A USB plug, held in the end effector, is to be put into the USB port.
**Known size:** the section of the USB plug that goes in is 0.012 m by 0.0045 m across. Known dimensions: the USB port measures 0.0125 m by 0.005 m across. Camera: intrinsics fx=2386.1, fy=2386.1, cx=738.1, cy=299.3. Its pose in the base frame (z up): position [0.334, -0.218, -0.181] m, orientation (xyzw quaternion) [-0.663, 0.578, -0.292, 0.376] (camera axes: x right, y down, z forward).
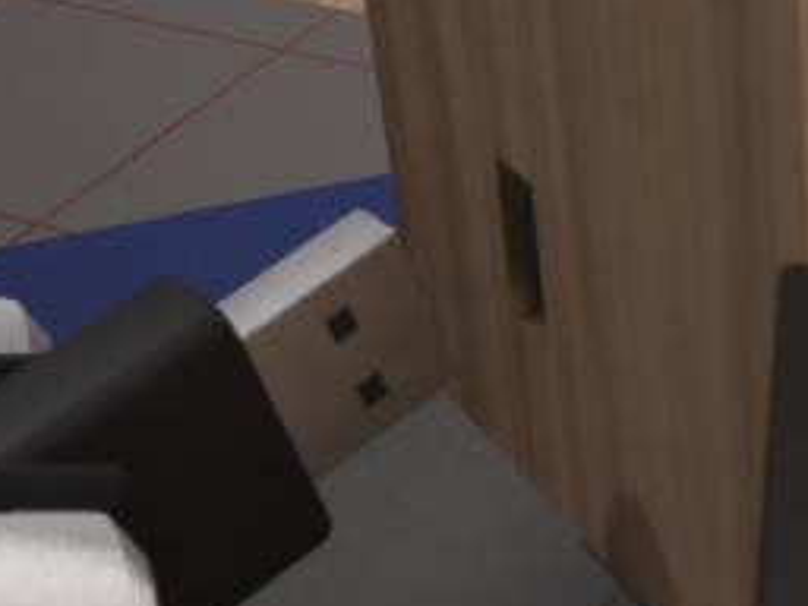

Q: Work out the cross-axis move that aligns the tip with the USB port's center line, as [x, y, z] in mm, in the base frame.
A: [-0.1, -0.1, 0.0]
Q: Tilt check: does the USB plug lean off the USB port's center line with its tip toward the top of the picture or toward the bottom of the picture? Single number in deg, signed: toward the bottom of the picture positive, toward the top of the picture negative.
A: -15
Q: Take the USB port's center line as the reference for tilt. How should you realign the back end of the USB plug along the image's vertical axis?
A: Tilt it up
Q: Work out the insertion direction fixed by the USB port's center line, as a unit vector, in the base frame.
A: [0.66, -0.75, 0.00]
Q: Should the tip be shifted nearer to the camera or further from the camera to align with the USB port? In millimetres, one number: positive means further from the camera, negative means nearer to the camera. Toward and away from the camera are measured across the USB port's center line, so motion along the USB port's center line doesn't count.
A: 0
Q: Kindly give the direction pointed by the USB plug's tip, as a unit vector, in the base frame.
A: [0.75, -0.63, 0.21]
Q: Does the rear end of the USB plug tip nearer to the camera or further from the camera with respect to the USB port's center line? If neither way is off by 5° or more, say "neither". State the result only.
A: neither
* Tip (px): [411, 292]
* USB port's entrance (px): [522, 254]
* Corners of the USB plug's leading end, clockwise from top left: [358, 204], [398, 228], [463, 377], [423, 351]
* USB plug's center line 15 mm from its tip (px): [212, 433]
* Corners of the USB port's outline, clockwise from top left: [493, 152], [531, 185], [550, 354], [513, 319]
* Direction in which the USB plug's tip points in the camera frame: [0.73, -0.56, 0.40]
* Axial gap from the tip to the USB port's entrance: 8 mm
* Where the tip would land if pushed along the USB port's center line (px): [520, 252]
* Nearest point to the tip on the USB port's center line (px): [413, 294]
